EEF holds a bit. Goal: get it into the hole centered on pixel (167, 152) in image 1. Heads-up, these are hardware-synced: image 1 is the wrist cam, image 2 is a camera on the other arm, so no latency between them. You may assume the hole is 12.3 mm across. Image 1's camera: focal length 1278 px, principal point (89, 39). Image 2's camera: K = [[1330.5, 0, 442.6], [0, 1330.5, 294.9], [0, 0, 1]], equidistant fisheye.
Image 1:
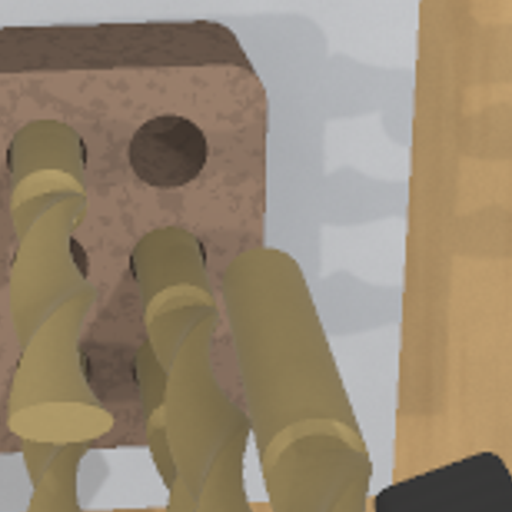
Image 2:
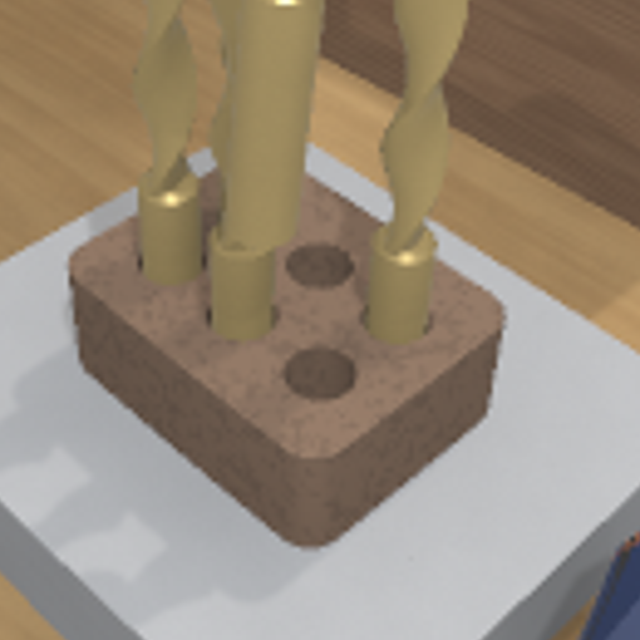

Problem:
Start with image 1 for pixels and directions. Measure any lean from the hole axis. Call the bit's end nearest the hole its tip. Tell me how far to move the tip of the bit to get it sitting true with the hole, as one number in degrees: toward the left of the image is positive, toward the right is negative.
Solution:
2.3°
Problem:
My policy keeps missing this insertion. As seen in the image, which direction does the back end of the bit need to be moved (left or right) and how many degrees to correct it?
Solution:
Right, 2.3 degrees
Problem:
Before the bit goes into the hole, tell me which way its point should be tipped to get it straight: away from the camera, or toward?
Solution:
Toward
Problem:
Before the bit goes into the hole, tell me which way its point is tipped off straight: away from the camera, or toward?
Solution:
Away
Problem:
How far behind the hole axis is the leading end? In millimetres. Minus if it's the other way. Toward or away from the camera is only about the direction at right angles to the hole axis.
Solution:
7.7
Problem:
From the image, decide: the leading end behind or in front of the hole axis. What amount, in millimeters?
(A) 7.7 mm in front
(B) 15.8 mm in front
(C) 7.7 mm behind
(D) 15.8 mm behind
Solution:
C
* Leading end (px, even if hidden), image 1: (261, 281)
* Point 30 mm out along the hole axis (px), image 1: (193, 237)
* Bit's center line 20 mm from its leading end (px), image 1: (284, 358)
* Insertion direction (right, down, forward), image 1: [-0.05, -0.29, 0.95]
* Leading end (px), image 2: (260, 229)
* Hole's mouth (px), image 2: (320, 373)
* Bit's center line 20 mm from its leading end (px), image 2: (271, 118)
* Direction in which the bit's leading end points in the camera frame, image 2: [-0.16, 0.73, 0.66]
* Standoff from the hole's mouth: 32.9 mm
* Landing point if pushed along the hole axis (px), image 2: (259, 383)
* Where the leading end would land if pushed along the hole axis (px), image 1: (223, 181)
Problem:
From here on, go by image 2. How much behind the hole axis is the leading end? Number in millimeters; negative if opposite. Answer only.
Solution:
-2.5
